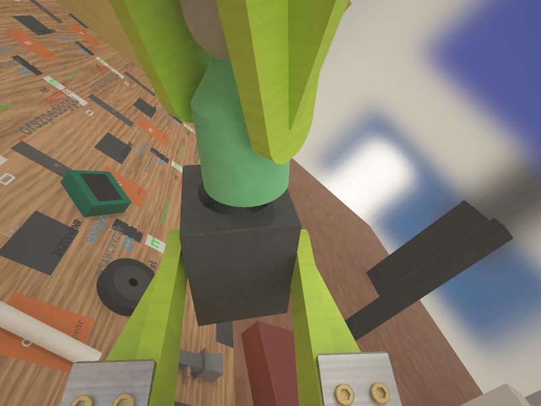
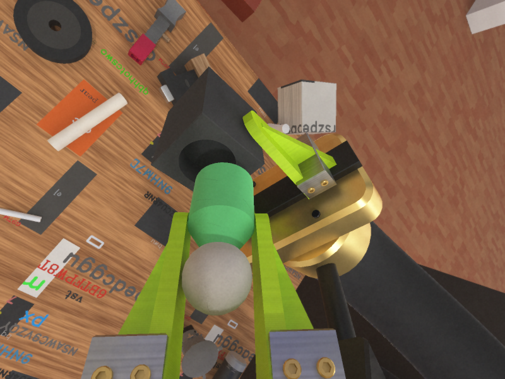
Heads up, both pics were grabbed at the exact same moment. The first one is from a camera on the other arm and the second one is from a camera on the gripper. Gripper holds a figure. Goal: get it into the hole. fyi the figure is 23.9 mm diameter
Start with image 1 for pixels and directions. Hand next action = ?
Tilt the figure's back end 2.3° to the right, pivoting on its leading end. Move the figure 3.0 mm to the left and 7.5 mm away from the viewer. Then guide it straight in.
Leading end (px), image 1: (246, 181)
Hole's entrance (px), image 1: (236, 190)
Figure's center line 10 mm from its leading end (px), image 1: (244, 149)
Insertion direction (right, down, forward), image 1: [-0.05, 0.76, 0.65]
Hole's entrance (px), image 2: (207, 163)
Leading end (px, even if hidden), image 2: (224, 184)
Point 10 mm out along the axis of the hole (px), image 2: (206, 179)
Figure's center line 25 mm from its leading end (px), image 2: (220, 232)
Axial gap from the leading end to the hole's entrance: 9.0 mm
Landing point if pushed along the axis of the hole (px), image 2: (224, 170)
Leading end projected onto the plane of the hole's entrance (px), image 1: (246, 205)
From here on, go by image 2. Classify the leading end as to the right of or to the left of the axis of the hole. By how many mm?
Right, 7.5 mm
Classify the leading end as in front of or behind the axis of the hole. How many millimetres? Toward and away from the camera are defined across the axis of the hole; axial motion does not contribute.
Behind, 3.2 mm
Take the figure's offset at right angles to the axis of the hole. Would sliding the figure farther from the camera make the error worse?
Yes
